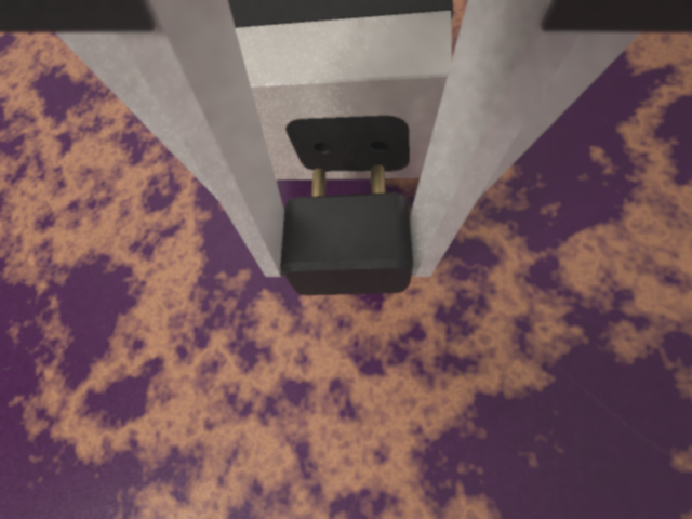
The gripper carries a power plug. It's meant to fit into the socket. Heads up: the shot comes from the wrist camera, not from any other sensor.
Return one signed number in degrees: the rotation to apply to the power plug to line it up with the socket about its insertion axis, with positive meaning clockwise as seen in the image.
-4
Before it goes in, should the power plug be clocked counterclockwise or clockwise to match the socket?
counterclockwise
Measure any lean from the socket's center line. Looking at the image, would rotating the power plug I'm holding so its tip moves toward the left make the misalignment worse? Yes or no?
Yes
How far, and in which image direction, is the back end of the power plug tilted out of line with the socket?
4° to the right
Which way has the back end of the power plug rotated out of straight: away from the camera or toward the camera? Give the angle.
Toward the camera, 6°
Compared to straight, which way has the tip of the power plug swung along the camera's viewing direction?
Away from the camera
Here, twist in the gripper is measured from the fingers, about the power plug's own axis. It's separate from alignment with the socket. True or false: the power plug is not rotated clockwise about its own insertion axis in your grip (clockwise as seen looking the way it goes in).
True
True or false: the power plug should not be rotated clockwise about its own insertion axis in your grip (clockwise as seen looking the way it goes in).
False
